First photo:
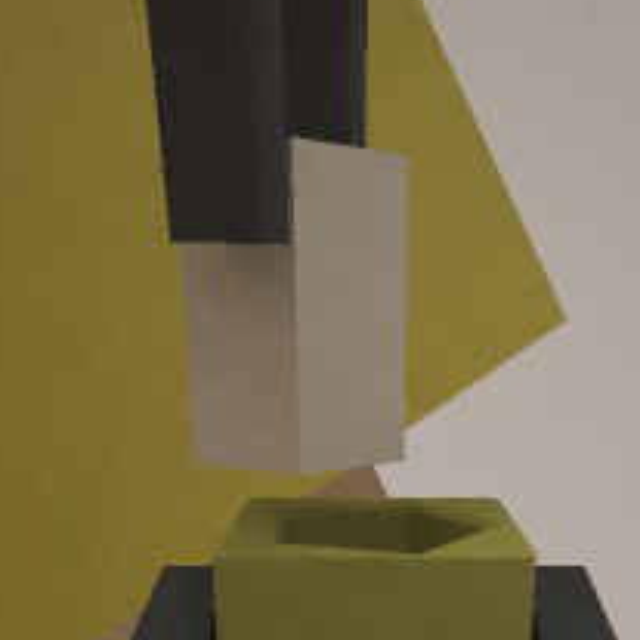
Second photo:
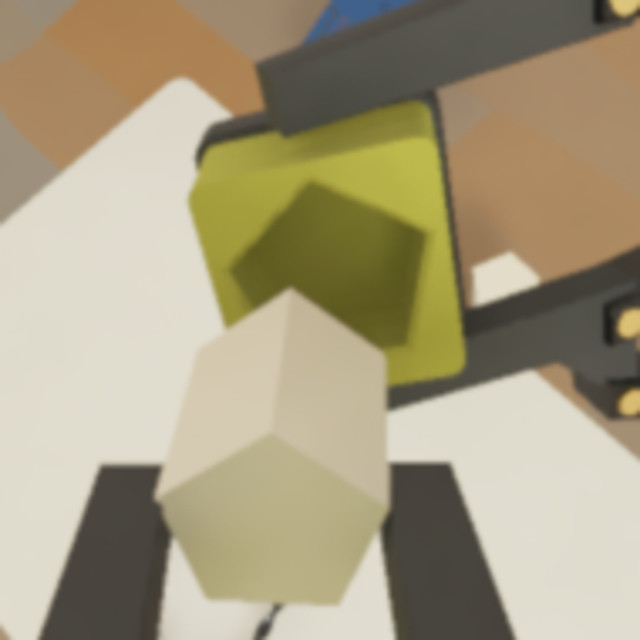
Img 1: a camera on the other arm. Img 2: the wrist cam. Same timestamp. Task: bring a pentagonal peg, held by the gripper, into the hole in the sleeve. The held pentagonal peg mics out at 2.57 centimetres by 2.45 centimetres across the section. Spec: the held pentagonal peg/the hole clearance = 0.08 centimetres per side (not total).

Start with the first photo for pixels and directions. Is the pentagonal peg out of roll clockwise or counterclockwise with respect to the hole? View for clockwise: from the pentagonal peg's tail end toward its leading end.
Clockwise
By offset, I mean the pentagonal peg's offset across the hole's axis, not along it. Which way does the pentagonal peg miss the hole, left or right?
left
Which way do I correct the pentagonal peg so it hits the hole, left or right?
right
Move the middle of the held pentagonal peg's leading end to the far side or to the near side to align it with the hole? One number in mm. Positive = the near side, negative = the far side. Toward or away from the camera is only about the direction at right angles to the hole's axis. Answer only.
8
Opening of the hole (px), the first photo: [374, 523]
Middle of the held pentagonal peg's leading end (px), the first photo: [300, 457]
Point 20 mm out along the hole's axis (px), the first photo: [374, 352]
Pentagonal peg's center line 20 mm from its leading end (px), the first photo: [295, 290]
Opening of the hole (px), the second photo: [332, 285]
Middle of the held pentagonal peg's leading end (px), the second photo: [290, 378]
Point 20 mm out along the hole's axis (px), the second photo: [327, 356]
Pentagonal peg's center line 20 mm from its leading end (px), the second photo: [280, 460]
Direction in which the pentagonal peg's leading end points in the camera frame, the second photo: [0.08, -0.62, 0.78]
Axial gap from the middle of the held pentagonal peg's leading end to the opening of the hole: 7 mm
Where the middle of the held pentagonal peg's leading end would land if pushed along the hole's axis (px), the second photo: [293, 354]
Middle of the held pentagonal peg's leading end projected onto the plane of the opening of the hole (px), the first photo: [301, 510]
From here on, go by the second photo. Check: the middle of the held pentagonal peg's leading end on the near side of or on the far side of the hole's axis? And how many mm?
Far side, 11 mm
